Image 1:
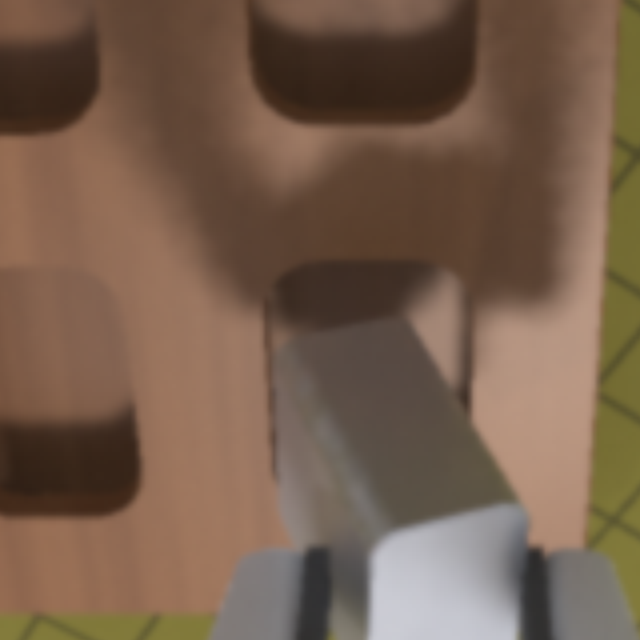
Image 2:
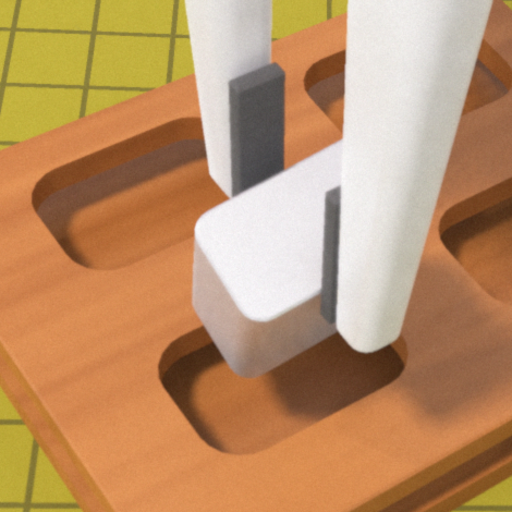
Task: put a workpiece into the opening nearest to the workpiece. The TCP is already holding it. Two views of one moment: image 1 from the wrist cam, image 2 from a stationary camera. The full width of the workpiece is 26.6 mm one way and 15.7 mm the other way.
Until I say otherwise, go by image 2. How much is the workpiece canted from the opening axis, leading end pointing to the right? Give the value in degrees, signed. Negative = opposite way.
-4
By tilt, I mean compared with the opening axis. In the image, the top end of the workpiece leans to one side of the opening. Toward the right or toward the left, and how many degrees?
Toward the right, 4°
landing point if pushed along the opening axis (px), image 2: (293, 340)
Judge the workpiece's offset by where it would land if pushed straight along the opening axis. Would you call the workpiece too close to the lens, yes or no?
No
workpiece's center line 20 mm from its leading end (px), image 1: (408, 546)
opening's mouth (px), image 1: (370, 395)
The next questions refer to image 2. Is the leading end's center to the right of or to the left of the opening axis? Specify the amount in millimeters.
1 mm right
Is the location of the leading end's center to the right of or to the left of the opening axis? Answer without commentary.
right
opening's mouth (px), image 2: (284, 359)
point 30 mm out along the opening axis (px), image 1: (361, 549)
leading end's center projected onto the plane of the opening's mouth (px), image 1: (348, 373)
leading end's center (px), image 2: (293, 294)
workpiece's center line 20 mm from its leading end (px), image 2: (305, 250)
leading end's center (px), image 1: (344, 423)
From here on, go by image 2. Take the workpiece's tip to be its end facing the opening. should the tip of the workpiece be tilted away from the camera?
no
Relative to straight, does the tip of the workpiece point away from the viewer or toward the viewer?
away
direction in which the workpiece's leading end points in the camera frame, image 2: [-0.18, 0.26, 0.95]
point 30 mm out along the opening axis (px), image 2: (286, 224)
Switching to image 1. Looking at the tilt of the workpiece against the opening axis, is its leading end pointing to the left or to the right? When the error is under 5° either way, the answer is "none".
left
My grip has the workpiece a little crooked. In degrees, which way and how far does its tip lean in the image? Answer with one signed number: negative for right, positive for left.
21°
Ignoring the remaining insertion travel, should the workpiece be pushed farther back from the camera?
Yes.
